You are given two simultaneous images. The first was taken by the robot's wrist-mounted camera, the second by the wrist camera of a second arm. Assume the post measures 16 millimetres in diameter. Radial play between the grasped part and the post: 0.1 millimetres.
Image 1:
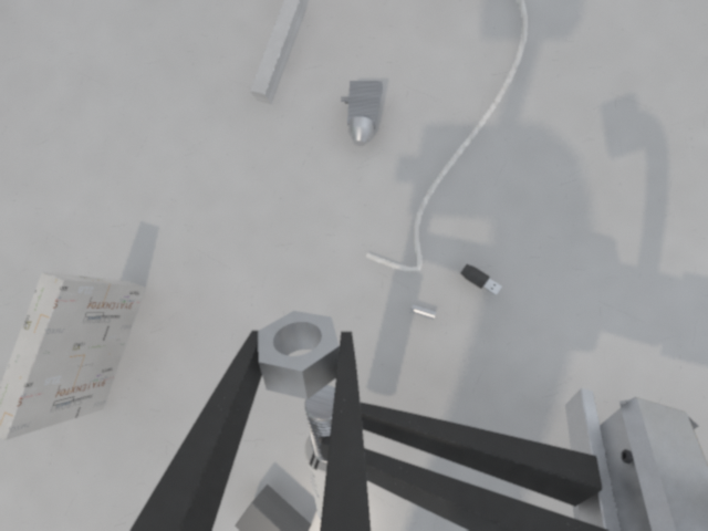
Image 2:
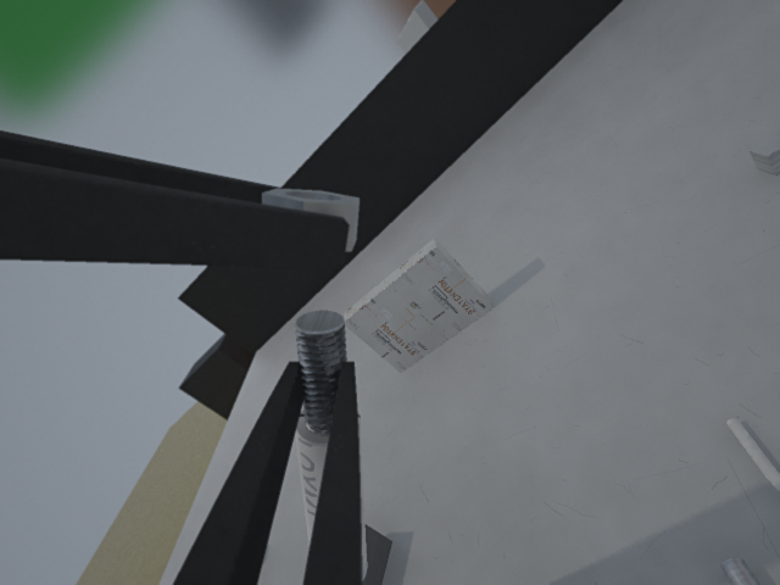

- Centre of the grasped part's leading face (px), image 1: [302, 366]
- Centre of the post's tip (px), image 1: [324, 401]
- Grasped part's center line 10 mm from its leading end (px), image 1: [298, 345]
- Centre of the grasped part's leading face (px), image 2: [311, 241]
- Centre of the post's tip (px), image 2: [319, 320]
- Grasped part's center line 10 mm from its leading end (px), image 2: [313, 208]
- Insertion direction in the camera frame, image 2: [0.00, 0.91, 0.41]
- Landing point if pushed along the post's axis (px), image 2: [317, 312]
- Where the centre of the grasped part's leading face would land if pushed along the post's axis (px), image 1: [308, 401]

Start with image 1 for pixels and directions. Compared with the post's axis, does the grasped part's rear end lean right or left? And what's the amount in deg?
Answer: Left, 0.9°

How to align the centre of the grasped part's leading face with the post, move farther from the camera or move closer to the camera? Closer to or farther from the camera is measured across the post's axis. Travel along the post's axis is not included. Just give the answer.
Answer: Closer

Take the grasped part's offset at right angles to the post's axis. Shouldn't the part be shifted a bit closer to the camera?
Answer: Yes

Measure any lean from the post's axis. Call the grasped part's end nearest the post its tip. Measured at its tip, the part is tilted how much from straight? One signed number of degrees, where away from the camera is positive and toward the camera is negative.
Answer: -8.0°

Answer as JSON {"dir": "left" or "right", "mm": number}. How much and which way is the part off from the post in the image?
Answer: {"dir": "left", "mm": 5.9}

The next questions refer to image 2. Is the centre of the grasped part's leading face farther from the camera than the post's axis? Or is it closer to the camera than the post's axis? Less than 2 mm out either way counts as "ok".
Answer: Farther

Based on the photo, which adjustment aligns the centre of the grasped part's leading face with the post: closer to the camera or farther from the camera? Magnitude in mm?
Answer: Closer, 6.1 mm
